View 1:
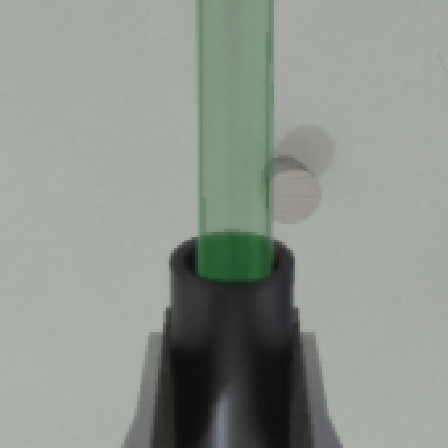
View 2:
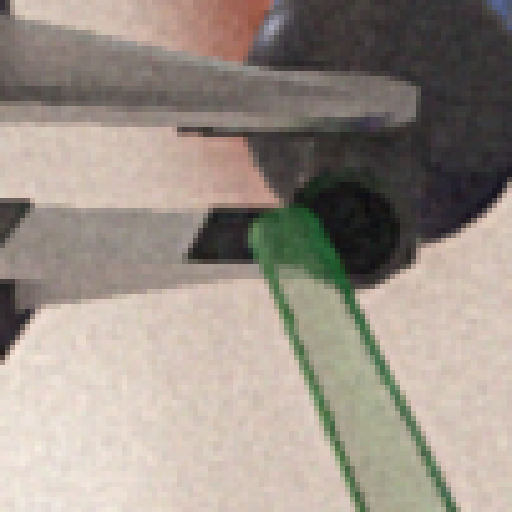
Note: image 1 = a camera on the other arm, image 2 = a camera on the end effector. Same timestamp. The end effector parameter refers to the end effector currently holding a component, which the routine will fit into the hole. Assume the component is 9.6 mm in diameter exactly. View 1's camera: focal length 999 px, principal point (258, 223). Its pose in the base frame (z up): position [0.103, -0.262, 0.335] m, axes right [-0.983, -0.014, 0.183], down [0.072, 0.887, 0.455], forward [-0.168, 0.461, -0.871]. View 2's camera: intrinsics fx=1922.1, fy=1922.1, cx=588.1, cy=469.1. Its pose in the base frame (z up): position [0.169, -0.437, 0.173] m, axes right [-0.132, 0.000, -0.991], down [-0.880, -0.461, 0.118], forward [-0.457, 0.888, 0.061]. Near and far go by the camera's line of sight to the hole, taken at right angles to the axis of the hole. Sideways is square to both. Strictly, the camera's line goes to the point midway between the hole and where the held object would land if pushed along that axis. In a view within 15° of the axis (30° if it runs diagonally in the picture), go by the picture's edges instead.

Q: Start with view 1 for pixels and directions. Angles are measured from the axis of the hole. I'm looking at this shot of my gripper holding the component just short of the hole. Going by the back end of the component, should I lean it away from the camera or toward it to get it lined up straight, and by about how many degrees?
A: Toward the camera, 16°
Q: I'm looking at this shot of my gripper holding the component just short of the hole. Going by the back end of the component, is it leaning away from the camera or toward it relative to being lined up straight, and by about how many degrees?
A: Away from the camera, 16°
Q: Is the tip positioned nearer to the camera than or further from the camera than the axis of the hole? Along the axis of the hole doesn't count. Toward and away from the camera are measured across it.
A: nearer
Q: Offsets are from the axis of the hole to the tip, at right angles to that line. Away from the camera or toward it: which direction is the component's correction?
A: Away from the camera.
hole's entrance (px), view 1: (232, 260)
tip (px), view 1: (234, 271)
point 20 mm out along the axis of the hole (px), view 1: (232, 124)
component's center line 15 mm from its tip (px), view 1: (235, 156)
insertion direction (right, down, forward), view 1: [-0.01, 0.89, 0.45]
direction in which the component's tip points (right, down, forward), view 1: [-0.01, 0.98, 0.19]
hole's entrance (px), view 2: (350, 230)
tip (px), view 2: (287, 238)
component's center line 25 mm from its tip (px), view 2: (318, 310)
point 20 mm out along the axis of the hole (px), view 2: (334, 286)
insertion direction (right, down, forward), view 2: [-0.01, -0.46, 0.89]
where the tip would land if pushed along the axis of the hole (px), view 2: (290, 231)
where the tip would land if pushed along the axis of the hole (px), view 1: (234, 290)
